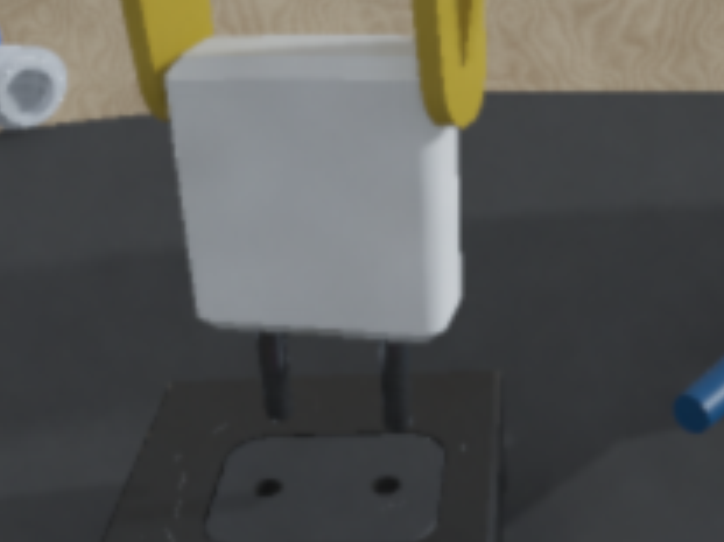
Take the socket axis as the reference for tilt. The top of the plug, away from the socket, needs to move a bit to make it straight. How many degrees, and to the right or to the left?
3° to the left
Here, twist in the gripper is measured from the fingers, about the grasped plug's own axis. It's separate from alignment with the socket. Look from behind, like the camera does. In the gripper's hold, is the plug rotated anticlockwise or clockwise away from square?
It's rotated anticlockwise by 8 degrees.
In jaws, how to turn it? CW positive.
+8°
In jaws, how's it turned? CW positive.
-8°
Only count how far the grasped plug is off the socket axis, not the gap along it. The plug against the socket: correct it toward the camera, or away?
toward the camera
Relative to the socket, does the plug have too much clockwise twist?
Yes.
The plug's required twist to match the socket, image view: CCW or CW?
CCW
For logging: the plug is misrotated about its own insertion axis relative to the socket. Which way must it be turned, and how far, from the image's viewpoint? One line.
counterclockwise 9 degrees
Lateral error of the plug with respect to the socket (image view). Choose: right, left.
Right
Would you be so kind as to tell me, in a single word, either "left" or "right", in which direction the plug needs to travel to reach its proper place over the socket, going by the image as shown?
left
